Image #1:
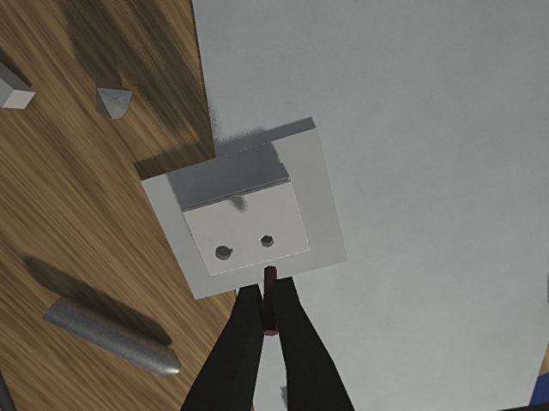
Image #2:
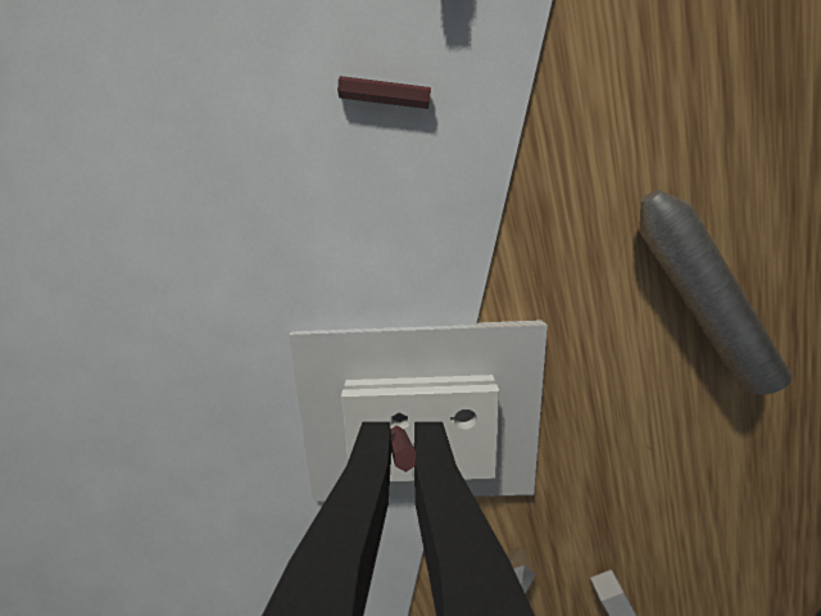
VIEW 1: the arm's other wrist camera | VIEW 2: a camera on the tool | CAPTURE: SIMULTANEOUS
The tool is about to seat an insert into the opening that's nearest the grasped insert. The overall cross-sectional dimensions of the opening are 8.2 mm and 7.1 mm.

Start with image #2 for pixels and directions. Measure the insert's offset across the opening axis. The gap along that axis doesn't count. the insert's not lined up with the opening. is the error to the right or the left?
to the left

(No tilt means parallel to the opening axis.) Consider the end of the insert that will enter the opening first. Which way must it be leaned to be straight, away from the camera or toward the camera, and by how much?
Toward the camera, 25°

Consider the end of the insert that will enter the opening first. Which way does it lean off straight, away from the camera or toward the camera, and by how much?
Away from the camera, 25°

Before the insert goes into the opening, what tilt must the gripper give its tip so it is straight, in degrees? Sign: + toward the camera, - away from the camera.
+25°

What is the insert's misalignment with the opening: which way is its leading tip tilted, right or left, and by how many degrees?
Left, 5 degrees

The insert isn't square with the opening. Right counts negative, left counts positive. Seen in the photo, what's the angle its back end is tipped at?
-5°

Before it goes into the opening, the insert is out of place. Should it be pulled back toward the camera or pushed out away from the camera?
Pushed out

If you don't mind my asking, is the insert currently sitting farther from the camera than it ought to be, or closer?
closer

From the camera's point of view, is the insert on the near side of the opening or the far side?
The near side.
